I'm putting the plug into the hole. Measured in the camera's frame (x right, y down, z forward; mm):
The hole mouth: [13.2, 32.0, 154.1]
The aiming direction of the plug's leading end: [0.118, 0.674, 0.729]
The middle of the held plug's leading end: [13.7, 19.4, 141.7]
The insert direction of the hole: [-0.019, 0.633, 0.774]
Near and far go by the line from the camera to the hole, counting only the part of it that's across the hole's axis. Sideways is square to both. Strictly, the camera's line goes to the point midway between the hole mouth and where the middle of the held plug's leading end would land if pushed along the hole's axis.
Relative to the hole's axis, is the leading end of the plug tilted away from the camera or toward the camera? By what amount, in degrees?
1.7° toward

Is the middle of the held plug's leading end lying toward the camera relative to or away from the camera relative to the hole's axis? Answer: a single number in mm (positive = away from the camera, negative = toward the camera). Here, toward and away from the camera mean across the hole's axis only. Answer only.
2

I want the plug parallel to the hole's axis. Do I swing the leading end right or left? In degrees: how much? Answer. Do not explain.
8.4° left
